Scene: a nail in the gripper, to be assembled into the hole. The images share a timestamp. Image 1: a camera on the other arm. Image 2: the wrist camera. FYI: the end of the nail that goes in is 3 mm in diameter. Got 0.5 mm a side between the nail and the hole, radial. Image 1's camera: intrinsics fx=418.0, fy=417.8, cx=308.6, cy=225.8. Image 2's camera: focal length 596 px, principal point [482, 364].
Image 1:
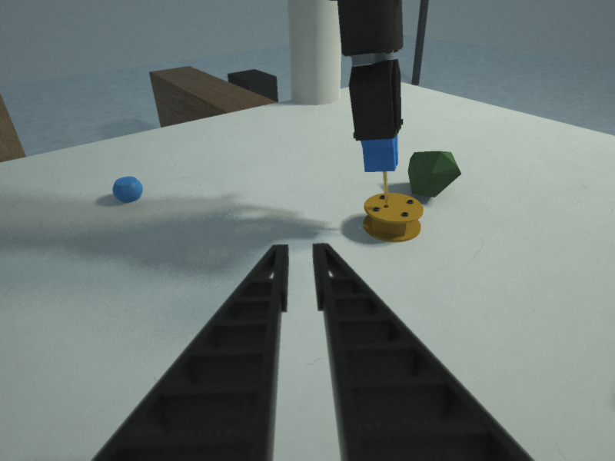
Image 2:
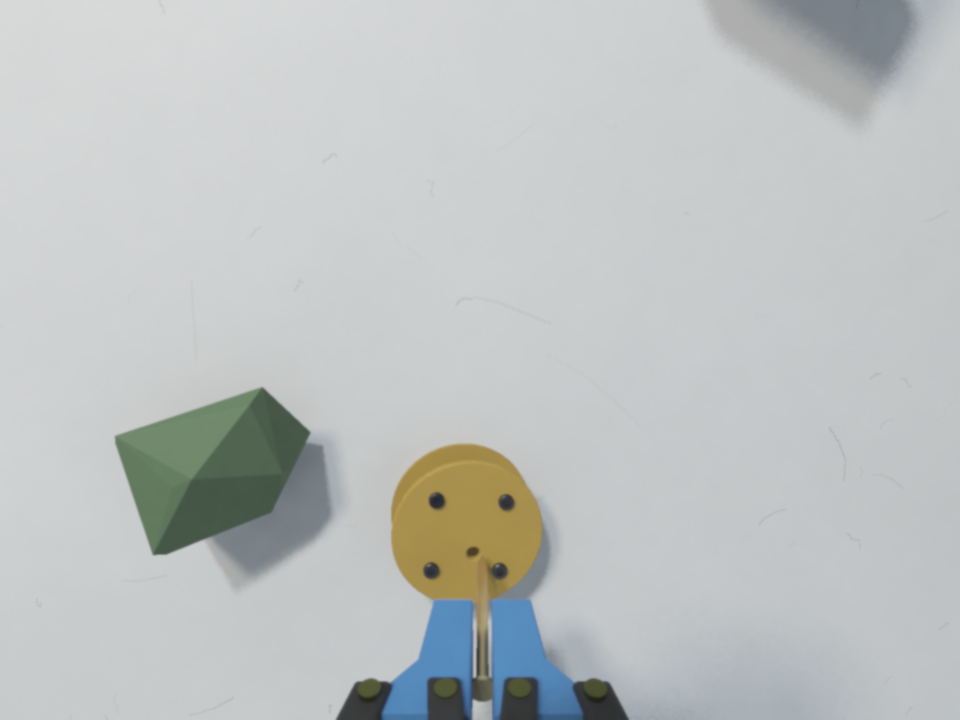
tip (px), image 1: [386, 204]
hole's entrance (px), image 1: [385, 206]
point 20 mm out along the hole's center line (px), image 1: [387, 183]
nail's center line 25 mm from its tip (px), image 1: [384, 172]
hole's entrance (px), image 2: [473, 554]
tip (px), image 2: [482, 555]
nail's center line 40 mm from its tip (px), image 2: [482, 662]
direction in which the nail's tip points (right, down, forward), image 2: [0.00, -0.32, 0.95]
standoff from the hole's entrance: 0.3 cm
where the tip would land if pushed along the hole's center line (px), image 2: [480, 550]
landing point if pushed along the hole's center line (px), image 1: [386, 207]
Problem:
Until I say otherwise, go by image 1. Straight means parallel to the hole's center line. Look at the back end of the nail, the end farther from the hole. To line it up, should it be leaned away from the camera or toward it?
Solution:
Toward it
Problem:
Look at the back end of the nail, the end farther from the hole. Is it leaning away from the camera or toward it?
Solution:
Away
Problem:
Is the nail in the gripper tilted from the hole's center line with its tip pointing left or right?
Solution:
right
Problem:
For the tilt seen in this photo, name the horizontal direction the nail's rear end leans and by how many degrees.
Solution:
Left, 8°
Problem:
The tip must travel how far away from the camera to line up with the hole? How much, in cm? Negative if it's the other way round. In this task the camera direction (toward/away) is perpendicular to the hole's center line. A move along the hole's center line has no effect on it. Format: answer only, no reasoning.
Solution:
0.2
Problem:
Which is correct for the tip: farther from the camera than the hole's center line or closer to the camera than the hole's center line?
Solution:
closer
